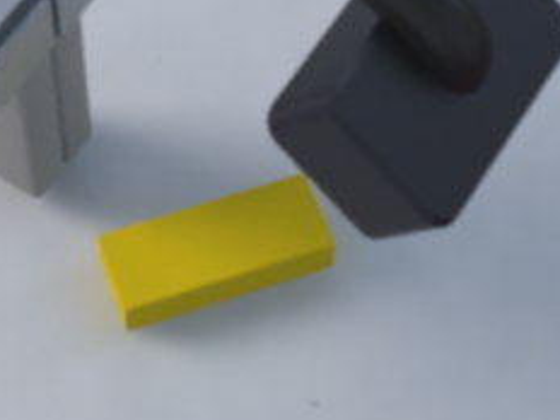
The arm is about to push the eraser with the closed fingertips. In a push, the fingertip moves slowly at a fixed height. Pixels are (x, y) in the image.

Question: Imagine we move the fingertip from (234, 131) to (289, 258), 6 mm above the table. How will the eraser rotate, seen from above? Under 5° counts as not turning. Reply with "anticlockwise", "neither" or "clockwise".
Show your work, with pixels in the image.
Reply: In the image, it goes mostly down.
The center of mass is at (216, 251).
The push's line passes right of the center of mass.
Pushing down, right of the center of mass, turns it clockwise.
Answer: clockwise
